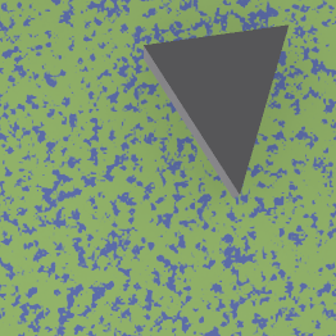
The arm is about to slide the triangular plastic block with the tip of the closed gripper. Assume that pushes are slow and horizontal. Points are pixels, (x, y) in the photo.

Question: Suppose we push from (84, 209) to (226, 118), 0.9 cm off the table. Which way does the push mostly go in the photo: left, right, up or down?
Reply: right

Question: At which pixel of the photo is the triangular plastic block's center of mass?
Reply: (221, 93)

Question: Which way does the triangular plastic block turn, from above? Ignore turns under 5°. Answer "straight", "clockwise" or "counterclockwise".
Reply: counterclockwise
